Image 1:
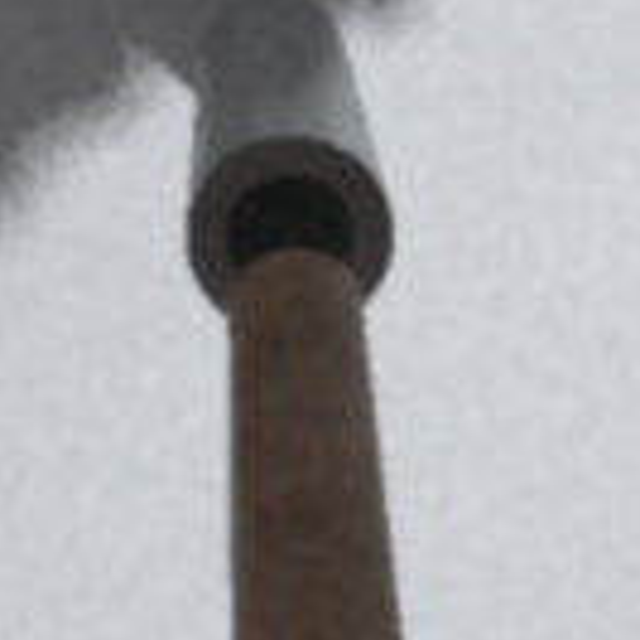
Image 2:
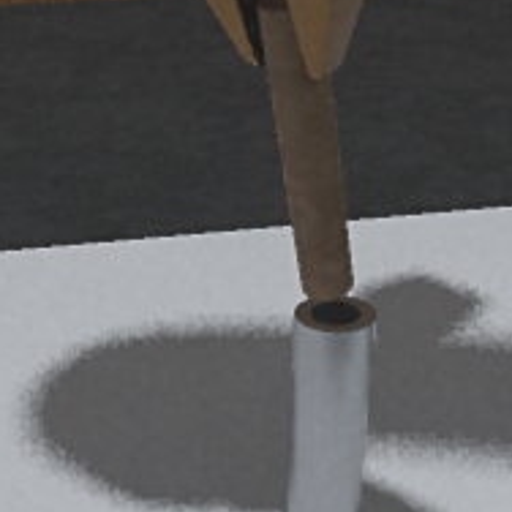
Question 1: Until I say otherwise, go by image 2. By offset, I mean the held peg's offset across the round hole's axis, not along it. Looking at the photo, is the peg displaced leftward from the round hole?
Yes
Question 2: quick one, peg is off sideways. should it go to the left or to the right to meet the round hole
to the right
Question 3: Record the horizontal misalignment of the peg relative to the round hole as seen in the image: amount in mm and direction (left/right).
1.8 mm left
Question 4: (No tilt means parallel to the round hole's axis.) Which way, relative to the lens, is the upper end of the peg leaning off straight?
Toward the lens
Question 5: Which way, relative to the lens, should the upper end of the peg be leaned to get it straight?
Away from the lens
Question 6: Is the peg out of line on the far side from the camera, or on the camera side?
On the camera side, 2.3 mm.
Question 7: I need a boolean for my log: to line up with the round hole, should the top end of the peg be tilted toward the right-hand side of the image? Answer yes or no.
yes
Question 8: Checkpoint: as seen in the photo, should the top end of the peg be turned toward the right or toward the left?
right
